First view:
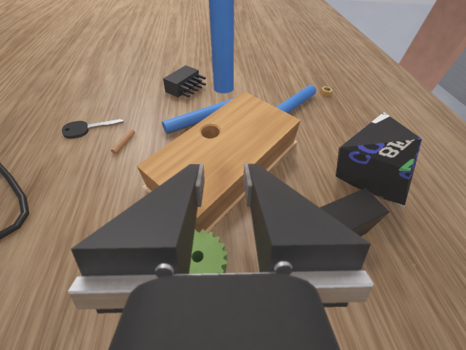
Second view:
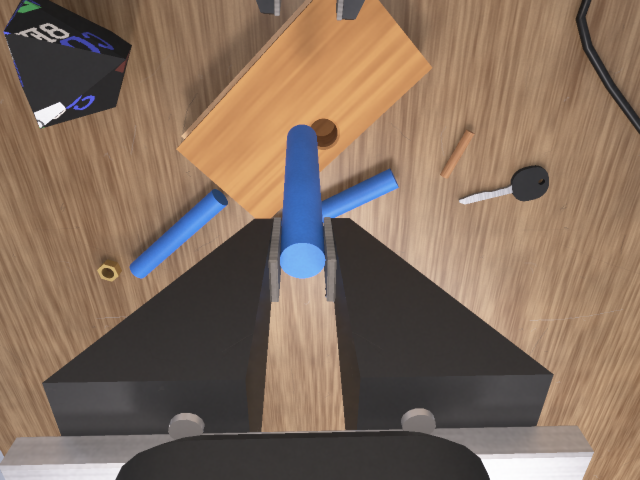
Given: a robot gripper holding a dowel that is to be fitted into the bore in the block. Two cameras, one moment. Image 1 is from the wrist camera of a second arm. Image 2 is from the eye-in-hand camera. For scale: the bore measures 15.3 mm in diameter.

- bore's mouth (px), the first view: (210, 130)
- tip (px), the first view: (223, 88)
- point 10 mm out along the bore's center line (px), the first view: (209, 121)
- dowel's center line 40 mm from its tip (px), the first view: (221, 16)
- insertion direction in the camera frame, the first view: [-0.01, 0.60, 0.80]
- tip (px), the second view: (301, 138)
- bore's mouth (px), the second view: (323, 133)
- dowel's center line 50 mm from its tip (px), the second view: (302, 198)
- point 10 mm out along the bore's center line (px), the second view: (324, 138)
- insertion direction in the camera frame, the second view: [-0.04, -0.46, 0.89]
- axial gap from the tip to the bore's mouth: 44 mm
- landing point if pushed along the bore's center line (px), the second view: (301, 116)
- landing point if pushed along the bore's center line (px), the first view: (224, 138)
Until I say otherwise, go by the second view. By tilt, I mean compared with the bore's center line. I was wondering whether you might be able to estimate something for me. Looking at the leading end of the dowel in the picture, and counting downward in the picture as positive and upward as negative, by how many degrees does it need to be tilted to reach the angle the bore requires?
+9°
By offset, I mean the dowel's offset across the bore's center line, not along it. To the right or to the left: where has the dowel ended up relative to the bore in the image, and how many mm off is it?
To the left, 11 mm
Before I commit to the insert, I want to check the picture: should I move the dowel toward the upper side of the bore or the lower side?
Move it toward the lower side in the picture.
